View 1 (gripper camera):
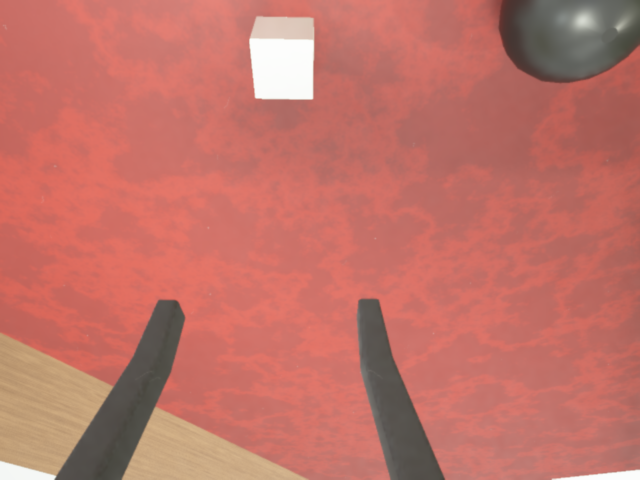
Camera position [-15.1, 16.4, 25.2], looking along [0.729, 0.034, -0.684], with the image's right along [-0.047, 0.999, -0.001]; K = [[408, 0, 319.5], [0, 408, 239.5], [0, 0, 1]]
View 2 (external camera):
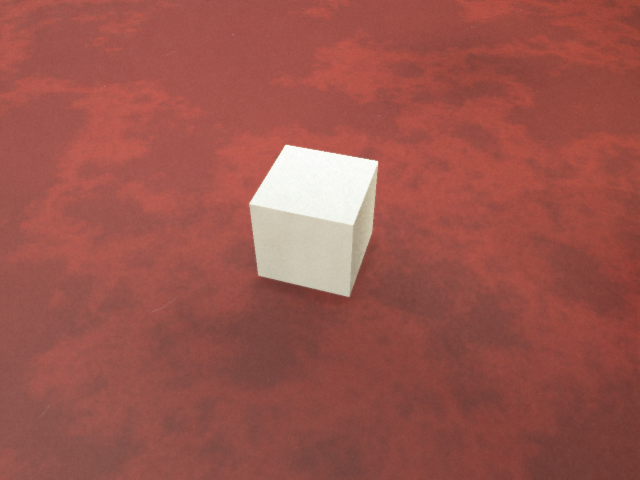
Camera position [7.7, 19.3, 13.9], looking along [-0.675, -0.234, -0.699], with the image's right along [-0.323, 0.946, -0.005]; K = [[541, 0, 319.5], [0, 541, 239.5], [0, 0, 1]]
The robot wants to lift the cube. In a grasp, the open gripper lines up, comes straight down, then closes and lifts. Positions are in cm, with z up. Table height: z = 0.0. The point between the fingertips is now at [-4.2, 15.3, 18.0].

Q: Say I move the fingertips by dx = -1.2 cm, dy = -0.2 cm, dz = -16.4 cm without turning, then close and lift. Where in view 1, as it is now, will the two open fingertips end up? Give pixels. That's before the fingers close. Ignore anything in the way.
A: [240, 53] and [337, 52]

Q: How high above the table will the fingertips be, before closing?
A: 1.7 cm

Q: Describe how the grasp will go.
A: It's held firmly, and lifts cleanly.

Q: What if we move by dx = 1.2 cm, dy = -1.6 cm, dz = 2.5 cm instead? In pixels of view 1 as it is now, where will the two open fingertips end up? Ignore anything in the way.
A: [116, 405] and [303, 404]

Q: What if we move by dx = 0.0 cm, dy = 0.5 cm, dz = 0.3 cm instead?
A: [195, 319] and [373, 318]
